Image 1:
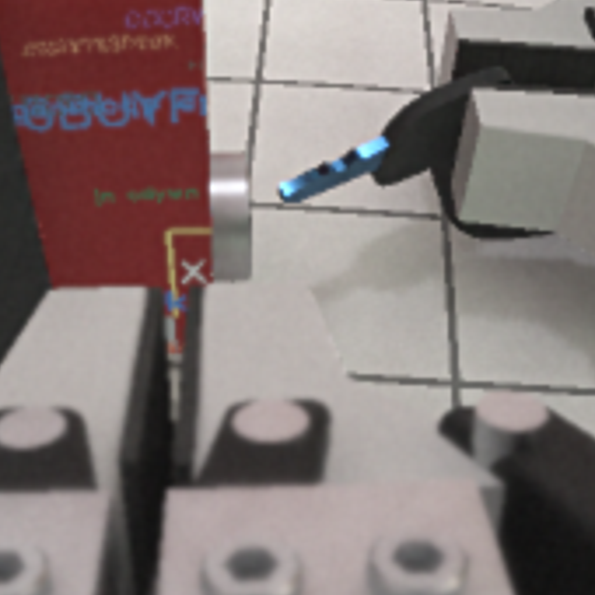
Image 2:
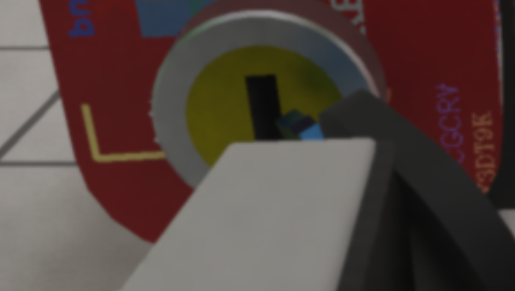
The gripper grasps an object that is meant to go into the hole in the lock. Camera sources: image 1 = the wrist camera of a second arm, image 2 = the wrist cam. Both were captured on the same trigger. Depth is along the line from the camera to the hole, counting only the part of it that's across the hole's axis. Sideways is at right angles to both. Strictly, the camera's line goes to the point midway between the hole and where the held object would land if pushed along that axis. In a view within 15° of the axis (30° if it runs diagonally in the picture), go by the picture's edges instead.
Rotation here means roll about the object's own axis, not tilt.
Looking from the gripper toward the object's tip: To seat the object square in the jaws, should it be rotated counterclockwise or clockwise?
clockwise
